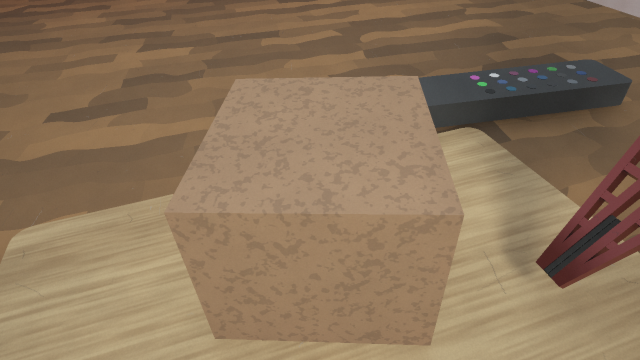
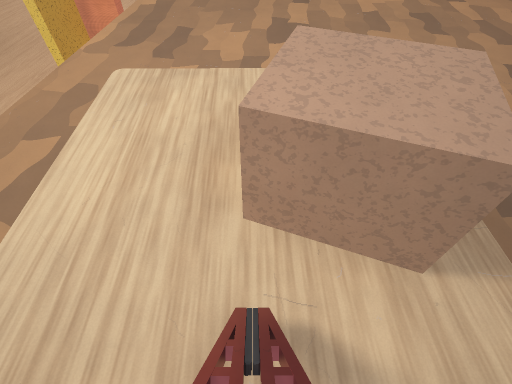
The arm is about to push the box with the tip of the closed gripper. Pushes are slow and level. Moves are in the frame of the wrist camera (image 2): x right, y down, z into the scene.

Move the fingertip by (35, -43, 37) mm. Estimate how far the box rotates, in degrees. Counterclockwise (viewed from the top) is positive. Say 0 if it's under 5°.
0
